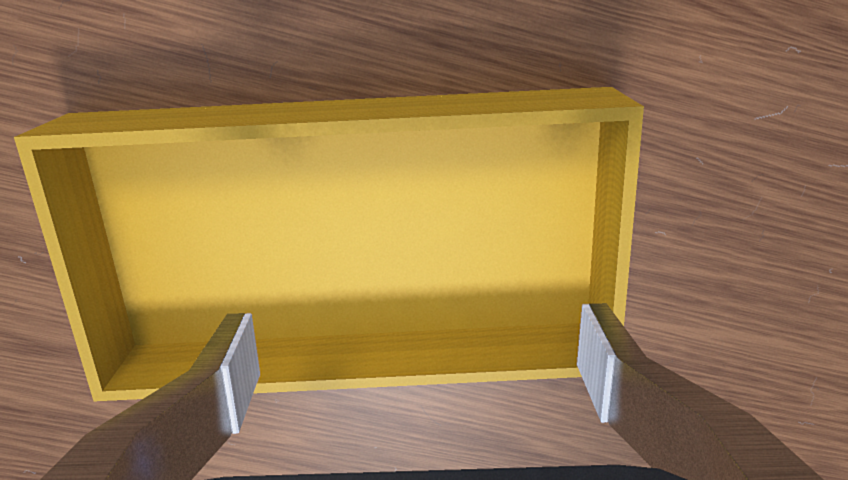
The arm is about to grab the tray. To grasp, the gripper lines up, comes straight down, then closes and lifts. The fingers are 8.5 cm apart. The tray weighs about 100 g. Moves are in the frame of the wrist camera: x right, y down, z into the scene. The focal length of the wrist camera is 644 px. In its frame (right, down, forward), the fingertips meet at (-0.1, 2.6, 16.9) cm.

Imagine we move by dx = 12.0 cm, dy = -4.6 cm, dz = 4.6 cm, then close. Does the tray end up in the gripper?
No.
